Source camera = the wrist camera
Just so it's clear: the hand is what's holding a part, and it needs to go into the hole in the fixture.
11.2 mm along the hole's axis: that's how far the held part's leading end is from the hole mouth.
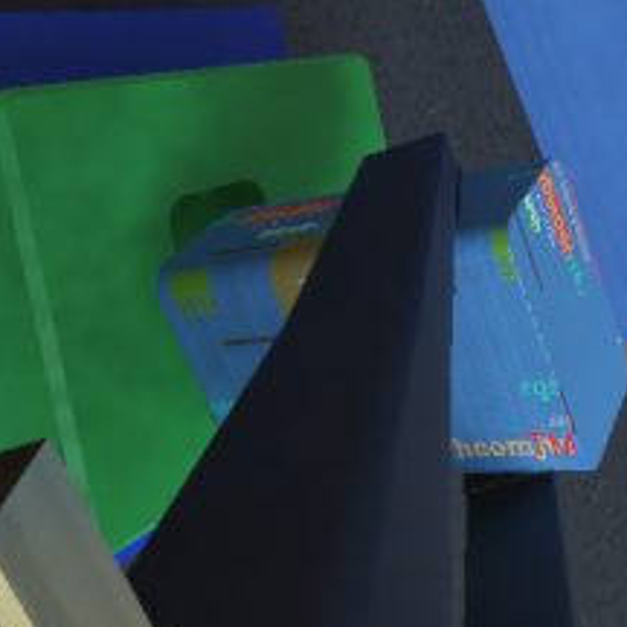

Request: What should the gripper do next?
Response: Twist the part 17° clockwise, as seen from its rear end. Shift the part 8 mm toward the top of the picture and 12 mm further from the camera. Then push it straight in.
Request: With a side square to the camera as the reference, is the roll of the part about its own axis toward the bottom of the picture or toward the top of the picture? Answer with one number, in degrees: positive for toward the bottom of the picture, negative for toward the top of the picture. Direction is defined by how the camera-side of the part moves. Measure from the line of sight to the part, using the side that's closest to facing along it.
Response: 31
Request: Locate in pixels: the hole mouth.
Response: (239, 298)
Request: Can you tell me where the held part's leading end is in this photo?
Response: (244, 341)
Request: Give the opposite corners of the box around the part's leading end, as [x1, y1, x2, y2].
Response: [146, 201, 324, 490]
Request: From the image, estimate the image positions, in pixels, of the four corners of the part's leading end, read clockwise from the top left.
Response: (146, 277), (239, 201), (324, 394), (249, 490)
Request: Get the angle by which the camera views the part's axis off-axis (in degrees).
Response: 49°
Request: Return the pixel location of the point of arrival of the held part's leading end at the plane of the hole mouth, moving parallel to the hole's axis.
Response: (197, 346)
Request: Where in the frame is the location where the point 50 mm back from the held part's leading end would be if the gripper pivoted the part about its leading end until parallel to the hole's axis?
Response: (489, 318)
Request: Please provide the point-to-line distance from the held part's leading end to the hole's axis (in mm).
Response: 15 mm
